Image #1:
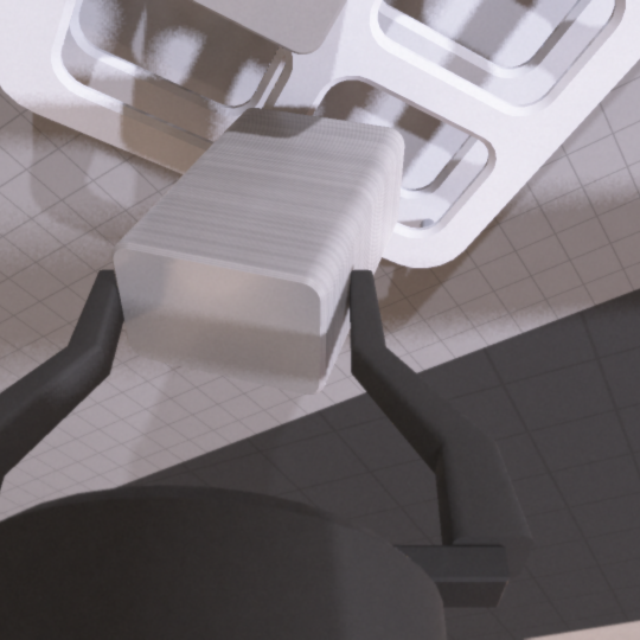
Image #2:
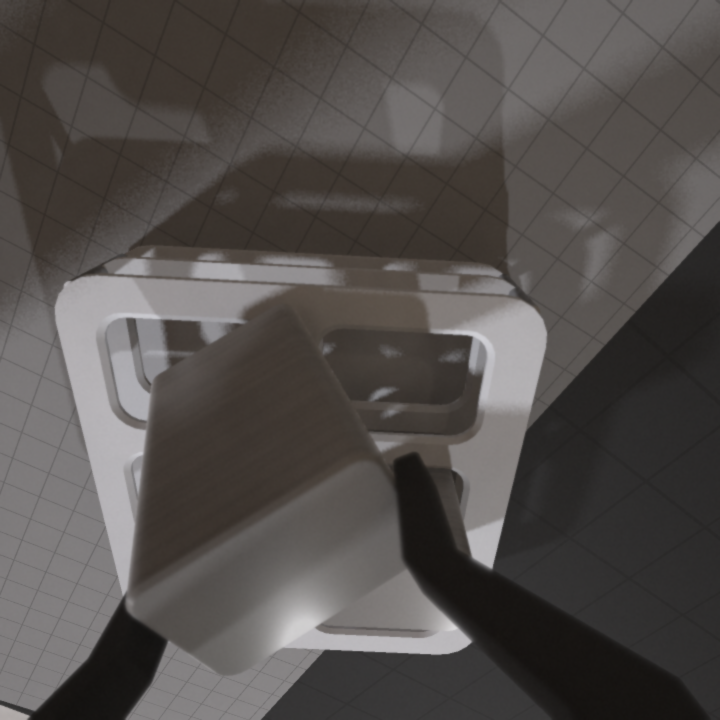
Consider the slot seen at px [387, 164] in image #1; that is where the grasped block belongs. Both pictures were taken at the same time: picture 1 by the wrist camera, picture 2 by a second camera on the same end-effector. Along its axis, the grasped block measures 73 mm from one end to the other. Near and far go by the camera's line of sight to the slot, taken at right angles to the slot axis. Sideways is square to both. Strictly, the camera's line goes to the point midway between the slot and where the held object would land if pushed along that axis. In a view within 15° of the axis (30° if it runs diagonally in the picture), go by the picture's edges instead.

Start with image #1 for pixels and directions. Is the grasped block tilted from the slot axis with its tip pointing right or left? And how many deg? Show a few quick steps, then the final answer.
Tip at (321, 168)
50 mm back along its center line: (257, 264)
If it were straight, that would be at (318, 296)
The difference has a component of 58.8 px left
At about 4.25 px/mm, that's 58.8 / 4.25 = 13.8 mm
Its rear end leans asin(13.8 / 50) = 16° that way, so its tip points right
Answer: right, 16 degrees
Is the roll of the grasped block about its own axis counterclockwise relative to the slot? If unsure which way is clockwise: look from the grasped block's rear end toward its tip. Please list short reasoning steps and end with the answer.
Across its tip, its midline runs from (246, 156) to (398, 181)
Matched to the slot, that would run from (254, 122) to (386, 213)
So it's rolled about 29° counterclockwise
Answer: yes
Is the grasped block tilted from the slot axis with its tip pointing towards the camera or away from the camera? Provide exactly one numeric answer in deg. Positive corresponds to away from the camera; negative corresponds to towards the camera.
10
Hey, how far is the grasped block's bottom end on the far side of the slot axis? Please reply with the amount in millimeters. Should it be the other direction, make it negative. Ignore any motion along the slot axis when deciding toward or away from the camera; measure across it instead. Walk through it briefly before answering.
Image #1: tip at (321, 168), slot at (387, 164)
Image #2: tip at (246, 378), slot at (192, 377)
Let g be the gap along the axis, d the offset away from image #1's camera, and s the offset to the right in image #1
s ≈ -19.2 mm
In image #1 it looks -0.7 mm out along the axis: 0.59 g + 0.8 d + 0.06 s = -0.7
In image #2 it looks -7.9 mm out along the axis: 0.56 g - 0.34 d + 0.76 s = -7.9
Solving: g = 8.5 mm, d = -5.7 mm
Answer: -5.7
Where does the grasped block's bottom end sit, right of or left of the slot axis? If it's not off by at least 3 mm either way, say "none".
left
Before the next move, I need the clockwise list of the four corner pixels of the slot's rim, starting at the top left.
(340, 72), (500, 153), (426, 240), (277, 175)
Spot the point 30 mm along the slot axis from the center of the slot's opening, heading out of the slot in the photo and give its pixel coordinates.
(393, 232)
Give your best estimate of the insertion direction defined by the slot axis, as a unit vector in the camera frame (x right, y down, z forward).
[0.00, -0.74, 0.67]
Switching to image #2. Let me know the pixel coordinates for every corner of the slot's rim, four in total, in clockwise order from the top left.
(97, 317), (274, 326), (277, 431), (119, 423)
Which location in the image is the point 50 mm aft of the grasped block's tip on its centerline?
(272, 488)
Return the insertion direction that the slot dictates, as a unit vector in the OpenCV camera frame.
[0.01, -0.44, 0.90]
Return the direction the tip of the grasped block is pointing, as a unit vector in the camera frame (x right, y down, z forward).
[-0.31, -0.43, 0.85]
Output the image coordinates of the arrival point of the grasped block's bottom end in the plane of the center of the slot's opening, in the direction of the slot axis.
(252, 366)
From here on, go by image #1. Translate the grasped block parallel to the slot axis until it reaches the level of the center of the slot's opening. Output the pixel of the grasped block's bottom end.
(321, 151)
